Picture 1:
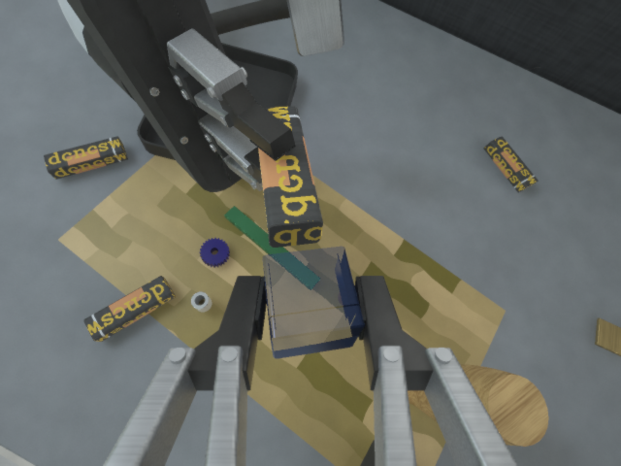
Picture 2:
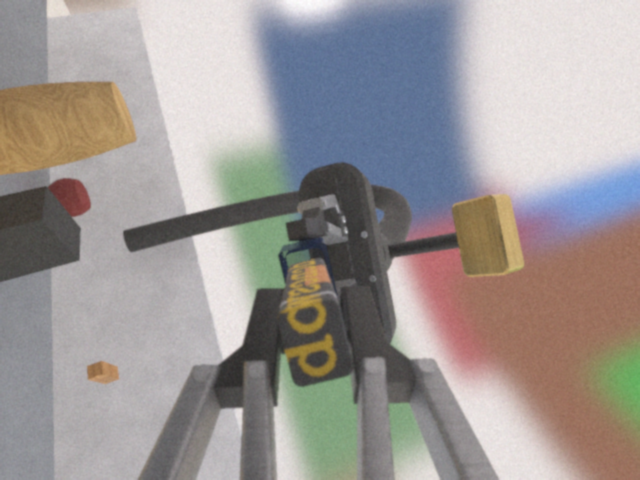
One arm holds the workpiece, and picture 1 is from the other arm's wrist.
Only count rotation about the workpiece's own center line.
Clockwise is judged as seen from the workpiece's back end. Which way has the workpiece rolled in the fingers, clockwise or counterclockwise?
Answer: Counterclockwise
